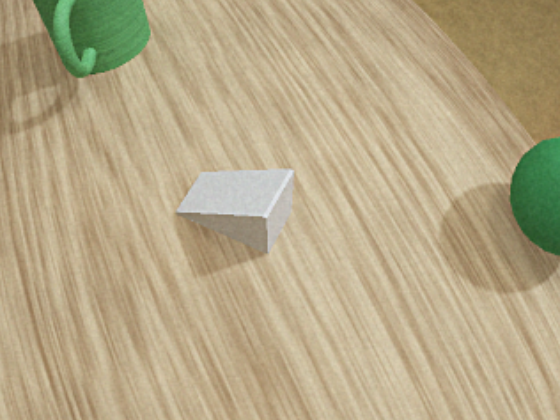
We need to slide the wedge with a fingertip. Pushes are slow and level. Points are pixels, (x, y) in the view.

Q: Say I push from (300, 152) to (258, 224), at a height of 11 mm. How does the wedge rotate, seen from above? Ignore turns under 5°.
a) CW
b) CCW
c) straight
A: a
